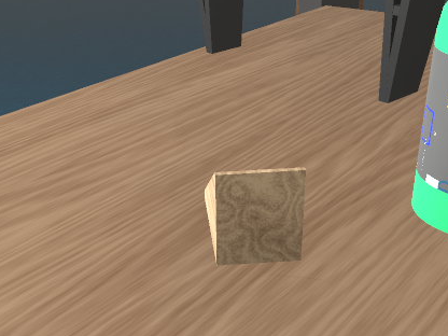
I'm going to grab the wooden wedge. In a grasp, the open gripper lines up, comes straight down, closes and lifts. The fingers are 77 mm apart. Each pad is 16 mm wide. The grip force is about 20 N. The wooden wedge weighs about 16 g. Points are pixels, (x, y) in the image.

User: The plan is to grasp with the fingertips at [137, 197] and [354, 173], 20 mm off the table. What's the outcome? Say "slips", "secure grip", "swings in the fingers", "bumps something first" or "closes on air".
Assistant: secure grip
